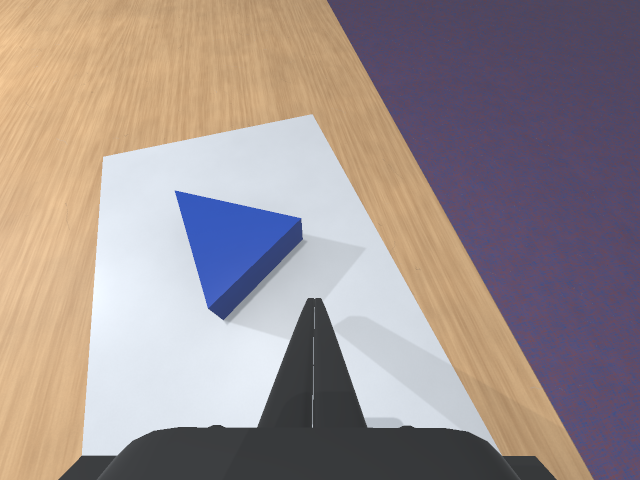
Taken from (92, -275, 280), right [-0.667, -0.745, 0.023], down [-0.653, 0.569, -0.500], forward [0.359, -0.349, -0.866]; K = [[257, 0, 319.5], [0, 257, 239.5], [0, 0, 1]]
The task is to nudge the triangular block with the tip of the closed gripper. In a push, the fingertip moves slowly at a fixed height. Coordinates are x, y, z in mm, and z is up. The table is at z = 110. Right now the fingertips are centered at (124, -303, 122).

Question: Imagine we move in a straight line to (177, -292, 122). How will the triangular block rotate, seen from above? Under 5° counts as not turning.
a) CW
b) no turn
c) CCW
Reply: b
